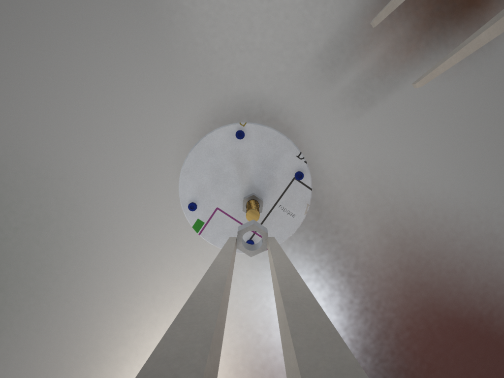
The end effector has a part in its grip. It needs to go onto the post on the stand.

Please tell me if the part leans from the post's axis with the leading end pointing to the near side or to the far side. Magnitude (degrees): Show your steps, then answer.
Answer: Leading end at (252, 235)
10 mm back along its center line: (252, 243)
If it were straight, that would be at (252, 243)
The difference has a component of 0.0 px to the far side
At about 2.31 px/mm, that's 0.0 / 2.31 = 0.0 mm
Its rear end leans asin(0.0 / 10) = 0° that way
Answer: 0°
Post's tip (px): (252, 215)
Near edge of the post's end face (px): (252, 209)
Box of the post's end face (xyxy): [246, 209, 259, 222]
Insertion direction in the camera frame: [0.00, -0.18, 0.98]
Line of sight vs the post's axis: 16°
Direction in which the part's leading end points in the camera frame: [0.00, -0.18, 0.98]
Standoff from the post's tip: 30.3 mm
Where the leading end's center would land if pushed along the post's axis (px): (252, 215)
